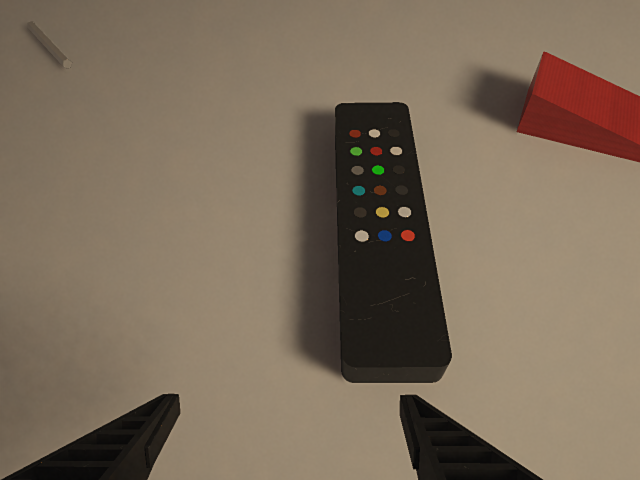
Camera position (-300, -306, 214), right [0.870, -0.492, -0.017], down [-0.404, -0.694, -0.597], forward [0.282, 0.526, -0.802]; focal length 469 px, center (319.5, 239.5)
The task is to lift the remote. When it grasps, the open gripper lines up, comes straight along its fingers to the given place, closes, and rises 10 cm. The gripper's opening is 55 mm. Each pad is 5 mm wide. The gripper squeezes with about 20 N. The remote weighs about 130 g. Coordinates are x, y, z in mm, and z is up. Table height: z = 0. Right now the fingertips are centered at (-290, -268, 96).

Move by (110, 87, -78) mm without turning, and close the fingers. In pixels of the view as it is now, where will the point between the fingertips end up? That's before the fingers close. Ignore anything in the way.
(406, 208)

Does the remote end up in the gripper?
No.
